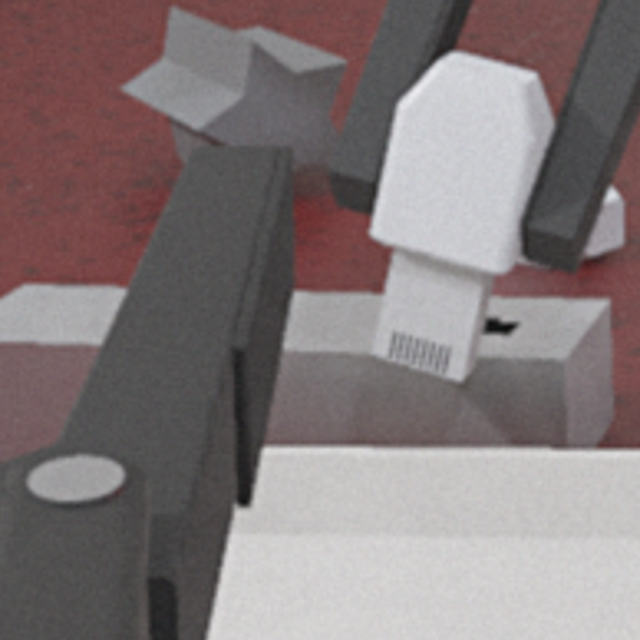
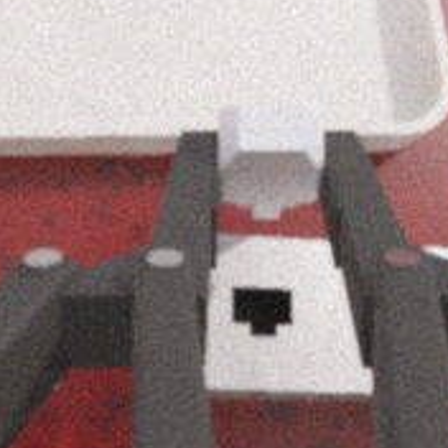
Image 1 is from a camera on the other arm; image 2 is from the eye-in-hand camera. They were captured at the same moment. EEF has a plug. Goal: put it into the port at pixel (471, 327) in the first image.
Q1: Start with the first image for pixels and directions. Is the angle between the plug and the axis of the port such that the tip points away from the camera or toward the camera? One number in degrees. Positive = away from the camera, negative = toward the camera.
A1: 3

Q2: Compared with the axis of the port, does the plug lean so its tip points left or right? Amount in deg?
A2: Left, 15°

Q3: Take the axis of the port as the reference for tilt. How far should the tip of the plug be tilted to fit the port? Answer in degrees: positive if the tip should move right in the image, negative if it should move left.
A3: +15°

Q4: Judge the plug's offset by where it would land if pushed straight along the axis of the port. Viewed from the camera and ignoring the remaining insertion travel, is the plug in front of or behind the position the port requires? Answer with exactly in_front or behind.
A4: in_front

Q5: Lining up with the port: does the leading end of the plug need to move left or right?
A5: Right

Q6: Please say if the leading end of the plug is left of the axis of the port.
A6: Yes

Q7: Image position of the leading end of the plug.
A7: (423, 362)

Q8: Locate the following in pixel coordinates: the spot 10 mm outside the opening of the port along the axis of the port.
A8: (468, 252)

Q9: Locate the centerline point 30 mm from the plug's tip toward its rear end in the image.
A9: (475, 129)

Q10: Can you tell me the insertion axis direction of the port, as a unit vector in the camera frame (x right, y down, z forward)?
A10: [0.04, 0.99, 0.13]

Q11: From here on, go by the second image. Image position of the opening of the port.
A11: (262, 305)

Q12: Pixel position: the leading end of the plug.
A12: (265, 191)

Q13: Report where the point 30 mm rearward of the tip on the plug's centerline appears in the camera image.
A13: (270, 142)

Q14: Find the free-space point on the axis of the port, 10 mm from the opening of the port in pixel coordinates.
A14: (278, 295)

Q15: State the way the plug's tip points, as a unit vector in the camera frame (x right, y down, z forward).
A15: [0.00, 0.40, 0.92]

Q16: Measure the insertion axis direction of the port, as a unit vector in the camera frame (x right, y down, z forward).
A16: [-0.26, 0.40, 0.88]

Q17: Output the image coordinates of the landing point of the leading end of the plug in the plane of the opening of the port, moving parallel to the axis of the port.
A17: (263, 193)

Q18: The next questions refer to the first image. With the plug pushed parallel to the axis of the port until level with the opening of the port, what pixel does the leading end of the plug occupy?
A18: (423, 375)

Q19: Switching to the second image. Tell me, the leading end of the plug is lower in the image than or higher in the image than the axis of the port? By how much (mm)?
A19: Higher, 21.9 mm

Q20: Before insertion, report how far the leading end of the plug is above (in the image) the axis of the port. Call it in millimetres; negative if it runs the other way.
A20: 21.9
